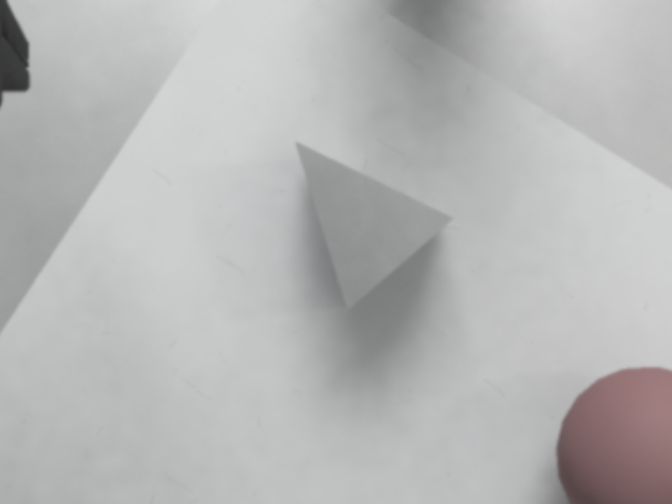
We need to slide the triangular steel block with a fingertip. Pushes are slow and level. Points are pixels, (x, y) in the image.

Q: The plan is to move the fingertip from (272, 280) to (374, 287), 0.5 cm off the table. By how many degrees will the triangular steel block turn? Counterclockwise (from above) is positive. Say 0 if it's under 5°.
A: 50
